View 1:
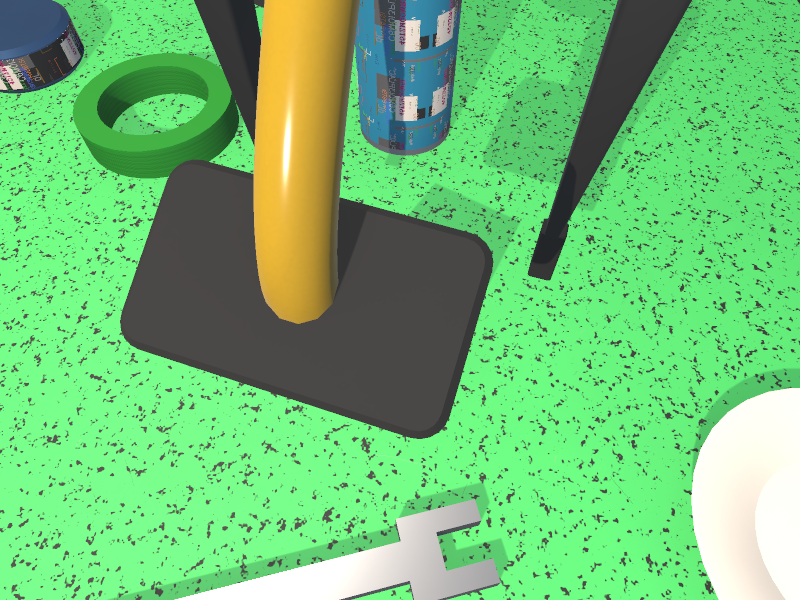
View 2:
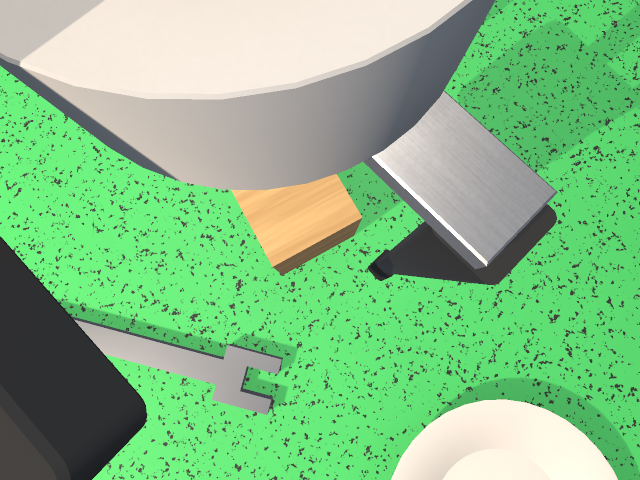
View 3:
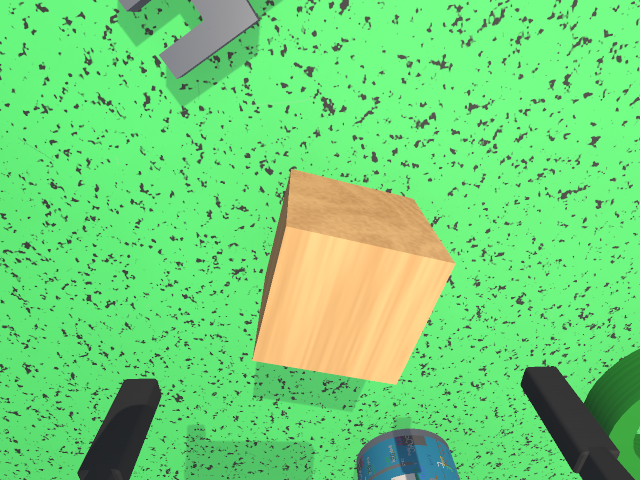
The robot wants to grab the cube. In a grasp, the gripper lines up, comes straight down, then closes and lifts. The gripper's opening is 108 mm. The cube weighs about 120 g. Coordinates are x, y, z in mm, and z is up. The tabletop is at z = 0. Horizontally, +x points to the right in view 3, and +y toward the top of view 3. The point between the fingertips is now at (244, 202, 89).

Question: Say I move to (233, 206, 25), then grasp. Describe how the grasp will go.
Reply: It's held firmly, and lifts cleanly.

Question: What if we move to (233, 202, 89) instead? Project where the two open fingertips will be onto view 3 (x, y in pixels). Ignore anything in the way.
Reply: (120, 388) and (484, 377)

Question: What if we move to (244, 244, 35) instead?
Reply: (185, 189) and (478, 184)

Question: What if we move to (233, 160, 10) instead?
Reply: (201, 325) and (409, 320)

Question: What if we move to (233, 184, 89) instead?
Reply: (133, 430) and (472, 418)

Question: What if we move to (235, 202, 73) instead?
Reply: (146, 351) and (473, 342)

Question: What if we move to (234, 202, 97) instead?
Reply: (112, 411) and (499, 399)
